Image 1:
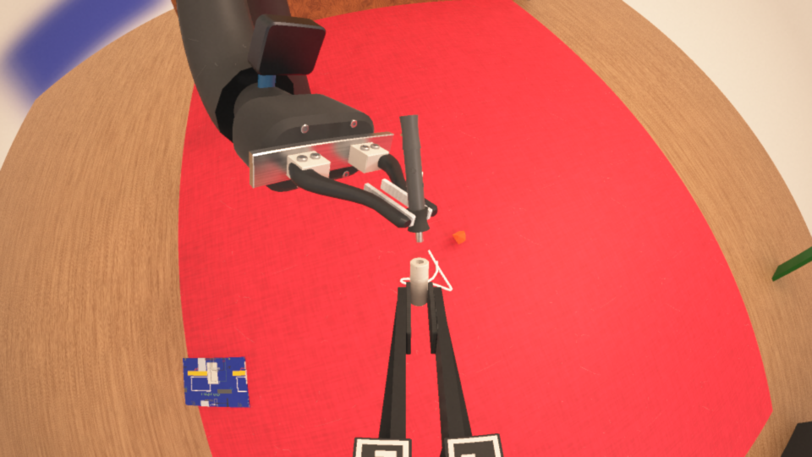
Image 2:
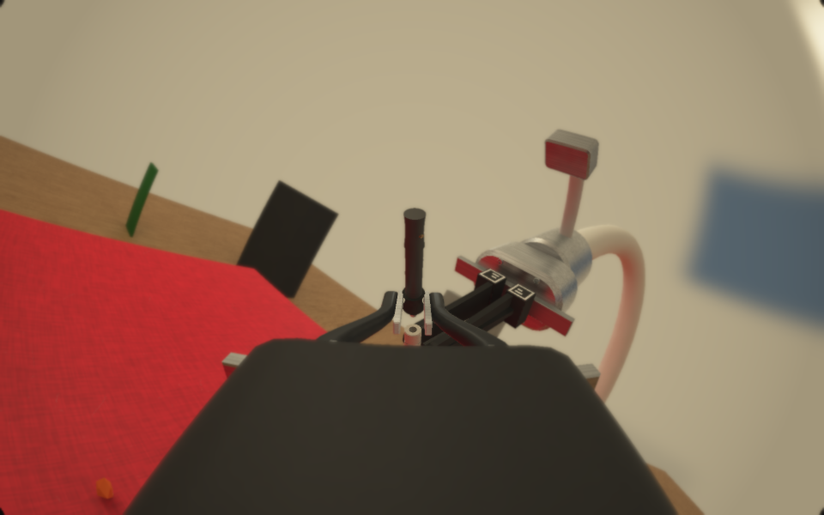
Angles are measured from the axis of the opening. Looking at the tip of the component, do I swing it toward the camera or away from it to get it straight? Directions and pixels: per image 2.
Toward
